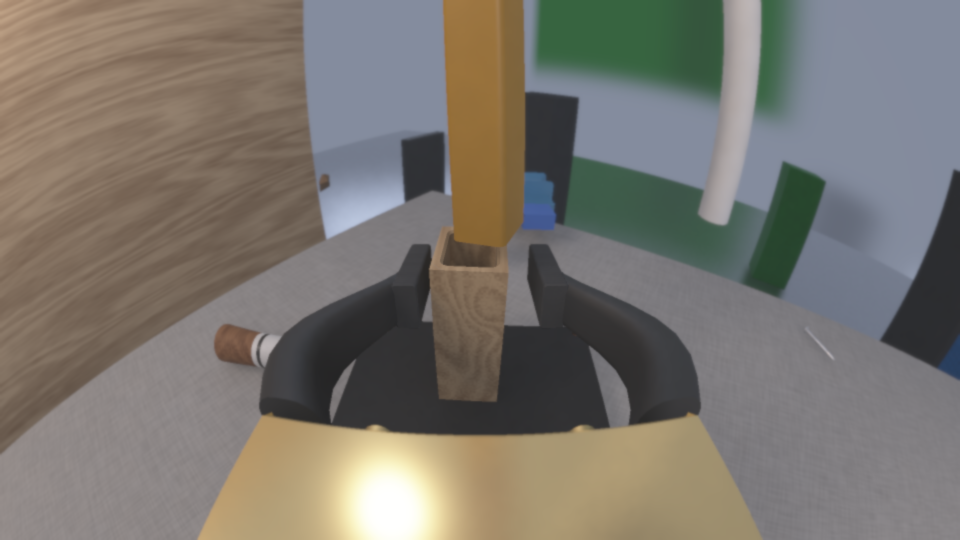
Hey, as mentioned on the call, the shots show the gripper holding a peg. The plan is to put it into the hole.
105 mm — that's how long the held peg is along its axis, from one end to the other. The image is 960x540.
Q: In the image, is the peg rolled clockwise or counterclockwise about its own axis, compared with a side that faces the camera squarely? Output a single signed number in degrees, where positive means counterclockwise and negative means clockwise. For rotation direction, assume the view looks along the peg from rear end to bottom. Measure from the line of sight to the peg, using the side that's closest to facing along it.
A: -19.8
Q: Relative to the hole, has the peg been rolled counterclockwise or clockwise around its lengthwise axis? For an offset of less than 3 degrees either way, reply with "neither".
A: Clockwise
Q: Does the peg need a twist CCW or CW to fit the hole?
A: It needs a 19.1° twist CCW.
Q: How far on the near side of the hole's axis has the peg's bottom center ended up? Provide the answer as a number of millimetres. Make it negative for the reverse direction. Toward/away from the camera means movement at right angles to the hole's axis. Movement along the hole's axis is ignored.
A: 1.0
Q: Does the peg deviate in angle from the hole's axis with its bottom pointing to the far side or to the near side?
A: Near side
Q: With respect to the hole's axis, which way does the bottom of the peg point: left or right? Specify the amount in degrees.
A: Right, 3.1 degrees
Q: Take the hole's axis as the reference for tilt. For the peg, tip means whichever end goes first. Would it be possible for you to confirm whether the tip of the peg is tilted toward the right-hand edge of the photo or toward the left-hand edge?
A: It is tilted toward the right-hand edge.
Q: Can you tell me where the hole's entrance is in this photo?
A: (471, 246)
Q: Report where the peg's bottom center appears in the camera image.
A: (490, 229)
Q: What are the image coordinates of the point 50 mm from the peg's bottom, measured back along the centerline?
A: (487, 84)
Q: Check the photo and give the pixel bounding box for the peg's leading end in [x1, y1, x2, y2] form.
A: [451, 214, 524, 248]
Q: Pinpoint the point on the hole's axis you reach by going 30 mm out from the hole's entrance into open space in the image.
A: (473, 167)
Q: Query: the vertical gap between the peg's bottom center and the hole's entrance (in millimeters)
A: 7.8 mm
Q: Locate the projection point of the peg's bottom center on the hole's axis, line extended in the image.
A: (471, 227)
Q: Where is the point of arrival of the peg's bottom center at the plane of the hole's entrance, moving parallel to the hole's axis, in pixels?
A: (489, 248)
